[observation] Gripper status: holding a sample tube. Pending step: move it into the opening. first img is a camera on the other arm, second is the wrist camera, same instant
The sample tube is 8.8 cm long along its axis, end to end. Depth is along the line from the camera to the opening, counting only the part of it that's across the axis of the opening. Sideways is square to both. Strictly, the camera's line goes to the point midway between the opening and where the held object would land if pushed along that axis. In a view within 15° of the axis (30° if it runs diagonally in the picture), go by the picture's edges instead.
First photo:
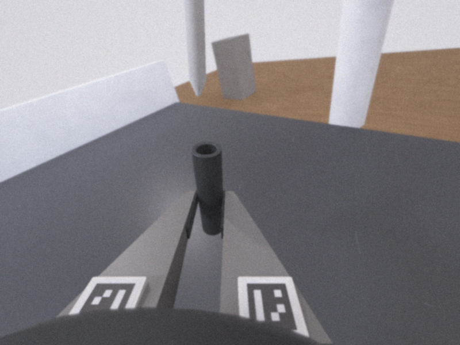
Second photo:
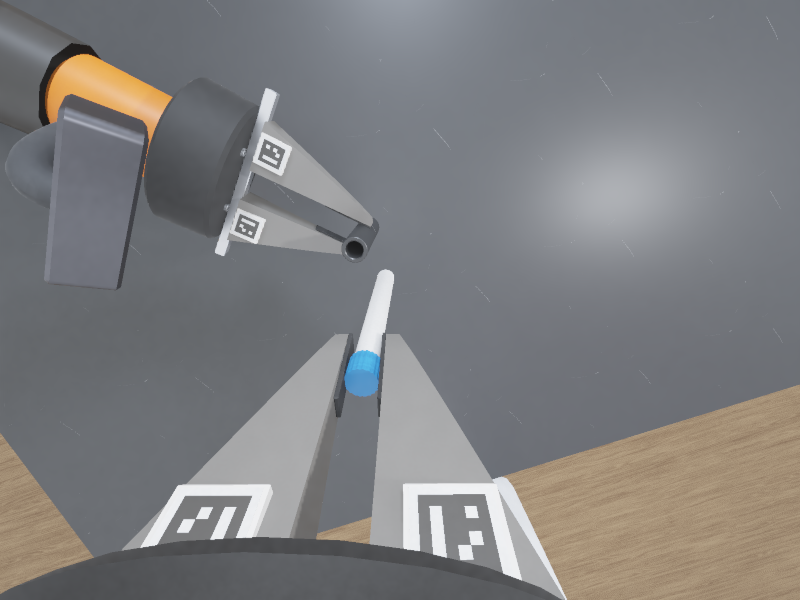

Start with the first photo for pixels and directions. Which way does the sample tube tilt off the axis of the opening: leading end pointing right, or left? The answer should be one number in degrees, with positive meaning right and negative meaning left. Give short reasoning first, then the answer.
Leading end at (198, 95)
30 mm back along its center line: (194, 24)
If it were straight, that would be at (191, 24)
The difference has a component of 3.4 px right
At about 2.32 px/mm, that's 3.4 / 2.32 = 1.5 mm
Its tail end leans asin(1.5 / 30) = 3° that way, so its leading end points left
Answer: -3

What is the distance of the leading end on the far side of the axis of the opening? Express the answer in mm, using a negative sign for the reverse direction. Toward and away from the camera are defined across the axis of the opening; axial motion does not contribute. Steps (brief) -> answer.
The first photo: leading end at (198, 95), opening at (206, 148)
The second photo: leading end at (387, 271), opening at (354, 250)
Let g be the gap along the axis, d the offset away from the first photo's camera, and s the offset to the right in the first photo
s ≈ -1.5 mm
In the first photo it looks 28.2 mm out along the axis: 0.86 g + 0.51 d = 28.2
In the second photo it looks 20.7 mm across the axis (right is positive): 0.97 d + 0.24 s = 20.7
Solving: g = 19.9 mm, d = 21.7 mm
Answer: +21.7
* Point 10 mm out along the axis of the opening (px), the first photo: (204, 130)
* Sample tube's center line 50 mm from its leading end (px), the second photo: (376, 318)
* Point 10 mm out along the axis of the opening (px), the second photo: (351, 255)
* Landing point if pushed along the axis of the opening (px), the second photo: (390, 260)
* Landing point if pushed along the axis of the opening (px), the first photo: (201, 129)
